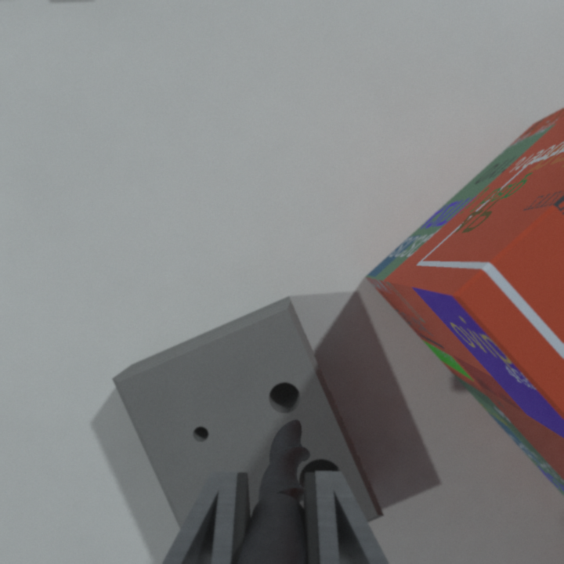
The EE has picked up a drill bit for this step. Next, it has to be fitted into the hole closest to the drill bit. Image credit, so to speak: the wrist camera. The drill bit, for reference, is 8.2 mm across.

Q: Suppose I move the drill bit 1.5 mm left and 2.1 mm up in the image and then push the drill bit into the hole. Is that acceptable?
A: Not yet. Swing the drill bit's tail end 4° right, pivoting on its leading end. Then make that move, and push it straight in.
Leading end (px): [292, 437]
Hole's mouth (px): [284, 397]
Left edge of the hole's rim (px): [269, 397]
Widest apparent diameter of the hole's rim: 31 px
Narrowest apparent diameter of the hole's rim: 31 px
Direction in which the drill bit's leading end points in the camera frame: [0.07, -0.02, 1.00]
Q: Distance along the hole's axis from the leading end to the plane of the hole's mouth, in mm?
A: Hard to tell from nearly end-on: roughly 18 to 35 mm. A look from the side would settle it.
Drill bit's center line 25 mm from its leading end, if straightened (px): [296, 481]
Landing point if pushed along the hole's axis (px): [290, 405]
